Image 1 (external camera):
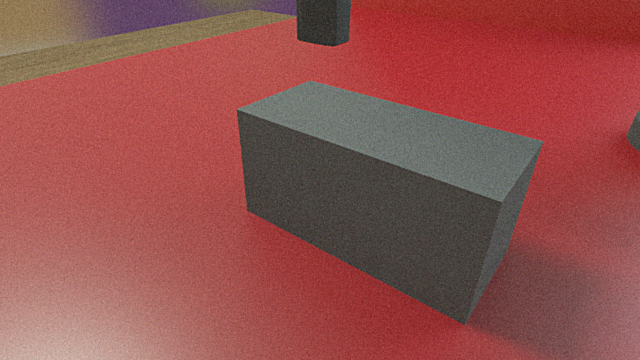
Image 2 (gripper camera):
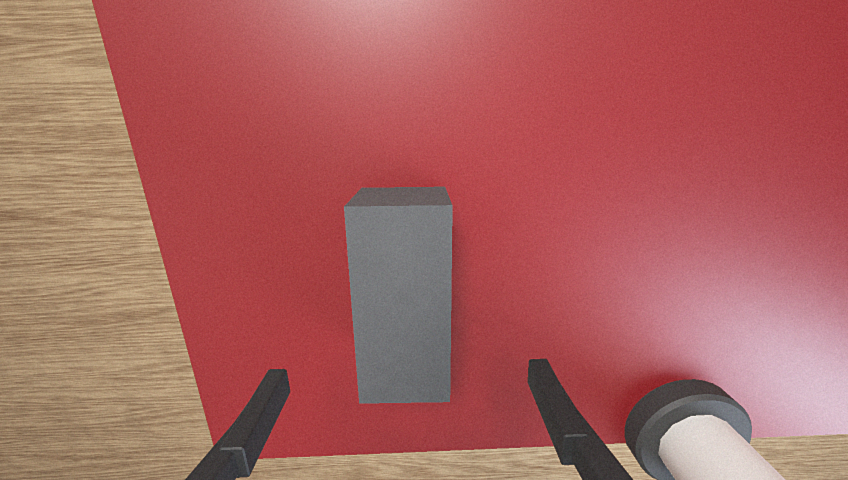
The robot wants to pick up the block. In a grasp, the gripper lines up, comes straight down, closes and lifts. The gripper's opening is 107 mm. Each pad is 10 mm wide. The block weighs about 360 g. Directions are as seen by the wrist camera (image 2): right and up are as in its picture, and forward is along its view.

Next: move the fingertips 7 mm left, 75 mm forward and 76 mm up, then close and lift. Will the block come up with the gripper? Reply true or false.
true

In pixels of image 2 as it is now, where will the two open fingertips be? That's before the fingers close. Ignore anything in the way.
[319, 220] and [484, 213]

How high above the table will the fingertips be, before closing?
11 mm

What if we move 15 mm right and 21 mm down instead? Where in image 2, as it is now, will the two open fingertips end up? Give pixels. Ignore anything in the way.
[323, 427] and [561, 418]

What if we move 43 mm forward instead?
[316, 351] and [506, 344]
